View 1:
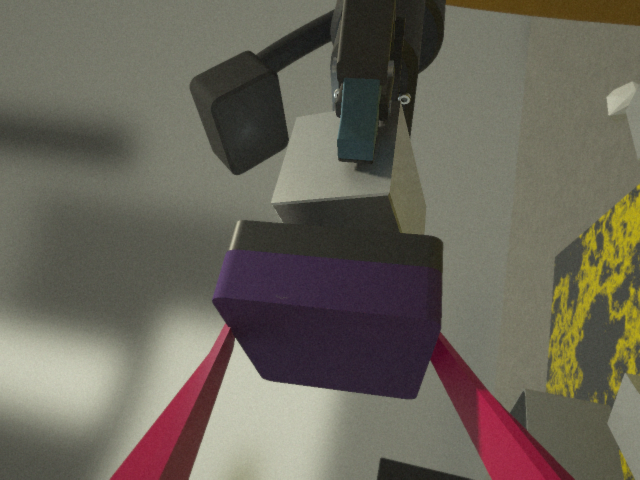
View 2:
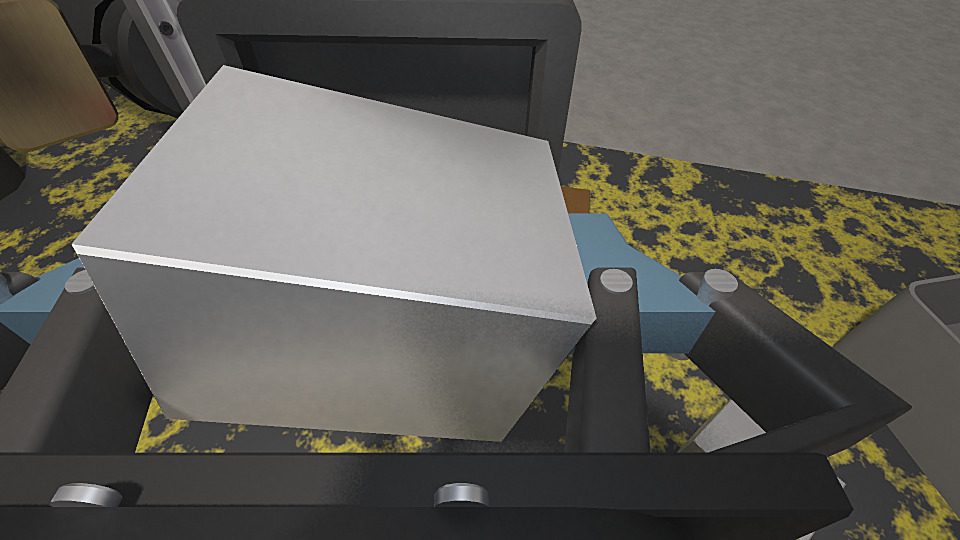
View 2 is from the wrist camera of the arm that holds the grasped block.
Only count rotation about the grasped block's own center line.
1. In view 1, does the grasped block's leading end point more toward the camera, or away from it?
toward

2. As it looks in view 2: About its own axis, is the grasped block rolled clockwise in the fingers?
yes

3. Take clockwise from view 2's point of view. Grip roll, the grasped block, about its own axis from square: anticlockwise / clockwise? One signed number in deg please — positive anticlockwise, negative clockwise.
-15

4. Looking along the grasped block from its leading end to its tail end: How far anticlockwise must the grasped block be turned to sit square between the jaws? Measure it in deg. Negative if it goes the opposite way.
-15

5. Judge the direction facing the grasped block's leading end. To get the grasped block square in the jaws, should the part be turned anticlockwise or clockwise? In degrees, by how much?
clockwise, 15°

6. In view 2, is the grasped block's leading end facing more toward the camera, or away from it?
away
